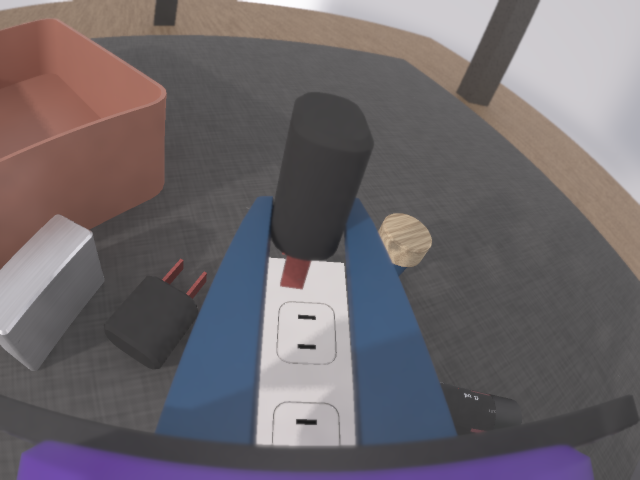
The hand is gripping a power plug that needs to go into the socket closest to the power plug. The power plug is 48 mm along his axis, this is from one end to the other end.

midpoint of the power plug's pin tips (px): x=291, y=270
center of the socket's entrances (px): x=306, y=331
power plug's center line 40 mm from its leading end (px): x=324, y=145
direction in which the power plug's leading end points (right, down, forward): [-0.22, 0.74, 0.63]
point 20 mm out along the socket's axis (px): x=312, y=301
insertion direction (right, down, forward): [-0.11, 0.71, 0.70]
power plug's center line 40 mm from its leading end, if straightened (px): x=305, y=149
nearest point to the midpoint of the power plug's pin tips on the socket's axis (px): x=319, y=268
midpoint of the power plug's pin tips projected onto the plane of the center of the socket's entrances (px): x=285, y=333
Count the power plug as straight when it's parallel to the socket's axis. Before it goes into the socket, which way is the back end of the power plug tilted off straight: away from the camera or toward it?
The back end is tilted 4.7° away from the camera.
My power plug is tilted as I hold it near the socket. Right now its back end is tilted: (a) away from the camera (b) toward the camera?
a
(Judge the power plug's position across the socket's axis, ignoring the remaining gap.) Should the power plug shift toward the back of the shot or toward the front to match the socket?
Toward the back
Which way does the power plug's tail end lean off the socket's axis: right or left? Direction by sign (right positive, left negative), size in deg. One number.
5.8
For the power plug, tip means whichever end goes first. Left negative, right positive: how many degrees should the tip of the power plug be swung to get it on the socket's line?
5.8°
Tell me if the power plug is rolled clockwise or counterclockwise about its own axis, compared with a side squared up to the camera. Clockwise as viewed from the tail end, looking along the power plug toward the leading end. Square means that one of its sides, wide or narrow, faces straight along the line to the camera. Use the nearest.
counterclockwise
